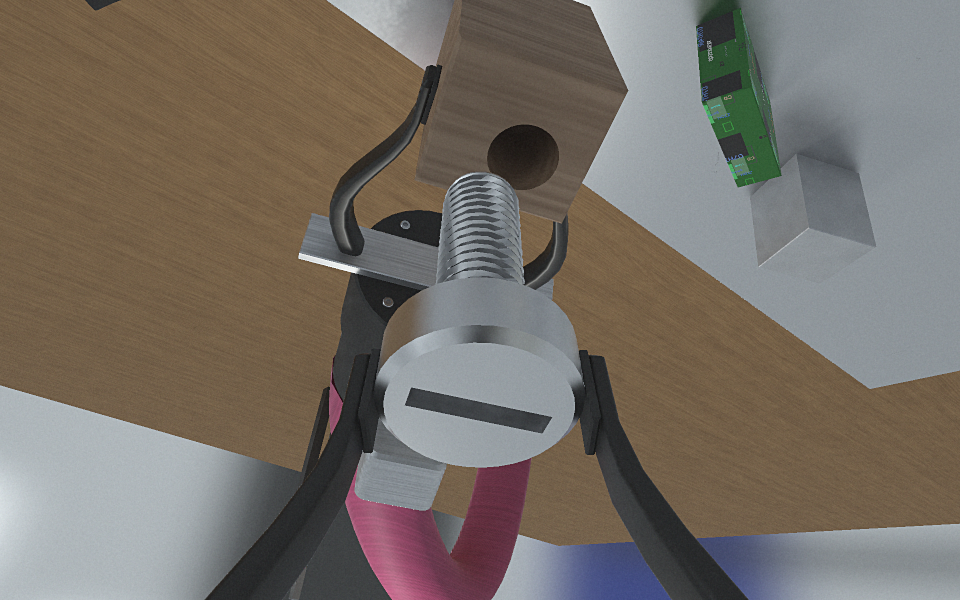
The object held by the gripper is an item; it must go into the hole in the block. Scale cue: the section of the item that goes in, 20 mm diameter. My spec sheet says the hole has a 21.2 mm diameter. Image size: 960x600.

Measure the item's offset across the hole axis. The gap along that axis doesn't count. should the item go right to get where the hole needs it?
yes
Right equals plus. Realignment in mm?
12 mm
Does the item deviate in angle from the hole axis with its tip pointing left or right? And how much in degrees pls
0°
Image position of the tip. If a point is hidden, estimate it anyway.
(480, 202)
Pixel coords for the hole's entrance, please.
(523, 158)
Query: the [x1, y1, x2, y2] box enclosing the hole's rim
[487, 124, 559, 190]
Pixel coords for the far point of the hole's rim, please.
(523, 190)
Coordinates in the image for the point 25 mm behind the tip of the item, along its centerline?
(480, 259)
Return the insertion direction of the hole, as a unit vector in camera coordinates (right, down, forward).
[0.01, -0.65, 0.76]
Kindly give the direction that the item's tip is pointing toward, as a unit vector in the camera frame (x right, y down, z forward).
[0.01, -0.65, 0.76]
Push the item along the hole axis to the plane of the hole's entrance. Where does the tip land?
(481, 158)
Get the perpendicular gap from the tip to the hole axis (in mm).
12 mm
